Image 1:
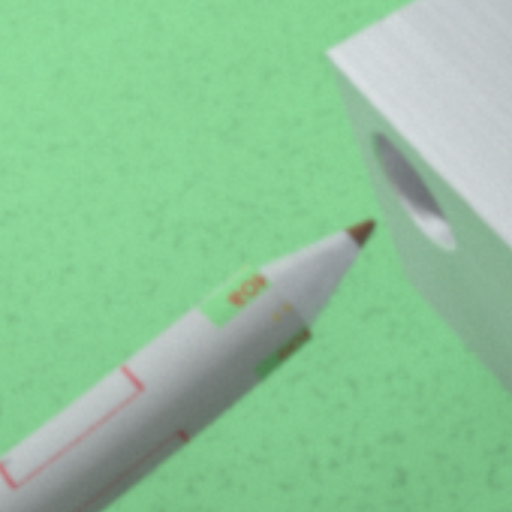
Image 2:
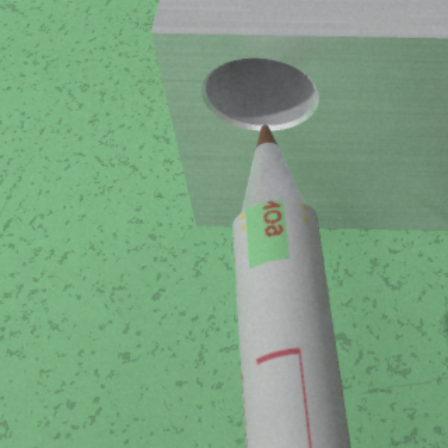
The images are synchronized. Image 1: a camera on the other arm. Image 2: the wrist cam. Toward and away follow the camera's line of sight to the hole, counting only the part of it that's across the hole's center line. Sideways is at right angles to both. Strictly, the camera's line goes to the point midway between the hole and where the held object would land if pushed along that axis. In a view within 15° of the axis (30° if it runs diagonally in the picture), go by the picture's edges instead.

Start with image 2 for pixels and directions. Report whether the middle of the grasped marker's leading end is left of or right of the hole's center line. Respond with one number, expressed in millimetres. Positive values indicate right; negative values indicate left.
1.7

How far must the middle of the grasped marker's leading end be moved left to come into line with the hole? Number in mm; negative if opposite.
1.7

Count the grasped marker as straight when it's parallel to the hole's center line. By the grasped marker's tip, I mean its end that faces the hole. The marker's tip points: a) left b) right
a
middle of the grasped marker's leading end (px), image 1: [374, 221]
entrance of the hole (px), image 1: [411, 191]
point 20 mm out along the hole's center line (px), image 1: [310, 253]
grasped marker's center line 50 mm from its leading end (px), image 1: [139, 416]
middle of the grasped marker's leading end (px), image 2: [264, 127]
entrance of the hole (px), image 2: [260, 96]
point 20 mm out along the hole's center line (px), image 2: [249, 181]
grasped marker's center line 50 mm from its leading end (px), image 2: [292, 391]
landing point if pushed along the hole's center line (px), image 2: [268, 93]
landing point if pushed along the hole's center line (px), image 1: [416, 194]

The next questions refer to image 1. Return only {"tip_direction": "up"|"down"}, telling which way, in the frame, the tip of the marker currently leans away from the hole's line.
{"tip_direction": "up"}

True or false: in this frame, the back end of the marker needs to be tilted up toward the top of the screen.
True
